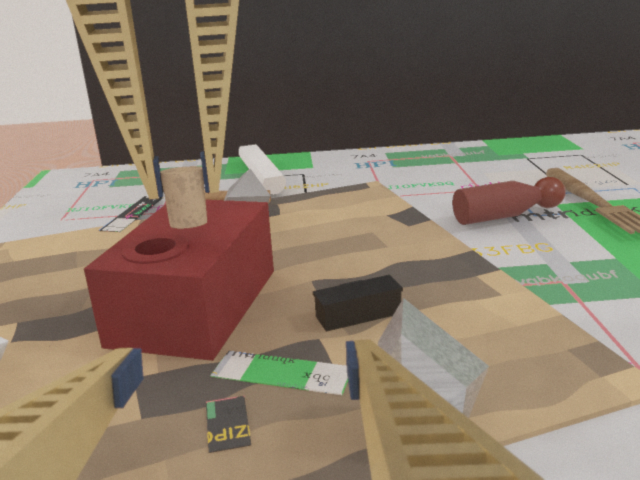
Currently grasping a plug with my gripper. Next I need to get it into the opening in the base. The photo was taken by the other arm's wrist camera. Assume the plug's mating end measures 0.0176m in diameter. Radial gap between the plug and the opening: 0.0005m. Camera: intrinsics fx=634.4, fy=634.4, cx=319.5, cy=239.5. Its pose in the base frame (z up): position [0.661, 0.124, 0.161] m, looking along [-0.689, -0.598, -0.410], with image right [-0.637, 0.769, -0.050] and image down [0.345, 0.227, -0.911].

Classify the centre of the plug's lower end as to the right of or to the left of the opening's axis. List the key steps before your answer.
Lower end at (188, 223), opening at (155, 246)
Gap along the axis ≈ 9.3 mm
Pushed straight in, it lands at (191, 241)
Its miss has a component of 36.2 px to the right
Scale that way ≈ 2.24 px/mm
Offset = 36.2 / 2.24 = 16.2 mm
=> right

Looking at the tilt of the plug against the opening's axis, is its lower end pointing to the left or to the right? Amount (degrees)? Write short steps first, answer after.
Lower end at (188, 223)
20 mm back along its center line: (182, 180)
If it were straight, that would be at (182, 181)
The difference has a component of 0.7 px to the right
At about 2.3 px/mm, that's 0.7 / 2.3 = 0.3 mm
Its upper end leans asin(0.3 / 20) = 1° that way, so its lower end points to the left
=> left, 1°

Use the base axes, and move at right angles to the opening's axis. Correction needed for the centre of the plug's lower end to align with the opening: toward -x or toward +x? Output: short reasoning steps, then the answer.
Move to the right ≈ -16.2 mm, along [-0.82, 0.57, 0.00]
Move further from the camera ≈ 1.5 mm, along [-0.57, -0.82, 0.00]
x: -16.2 × -0.82 + 1.5 × -0.57 = 12.4 mm
=> +x

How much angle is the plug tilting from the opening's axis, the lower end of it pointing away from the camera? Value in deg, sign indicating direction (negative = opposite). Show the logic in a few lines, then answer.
If it were straight, the plug would be seen about 68° from end-on
It's seen about 76° from end-on
Its upper end leans 76 - 68 = 8° further from the camera, so its lower end points nearer to the camera
=> -8

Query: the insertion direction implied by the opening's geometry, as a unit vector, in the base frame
[0.00, 0.00, -1.00]

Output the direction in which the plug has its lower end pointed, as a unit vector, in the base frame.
[0.09, 0.11, -0.99]

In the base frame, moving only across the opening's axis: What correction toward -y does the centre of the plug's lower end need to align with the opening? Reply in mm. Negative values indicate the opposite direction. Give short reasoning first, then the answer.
Move to the right ≈ -16.2 mm, along [-0.82, 0.57, 0.00]
Move further from the camera ≈ 1.5 mm, along [-0.57, -0.82, 0.00]
y: -16.2 × 0.57 + 1.5 × -0.82 = -10.5 mm
=> 10.5

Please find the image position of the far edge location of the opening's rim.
(154, 238)

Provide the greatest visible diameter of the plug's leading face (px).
37 px

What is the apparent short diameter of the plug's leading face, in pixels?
9 px

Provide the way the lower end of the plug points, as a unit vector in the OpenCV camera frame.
[0.07, 0.96, 0.28]

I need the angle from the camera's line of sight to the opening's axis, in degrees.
67°
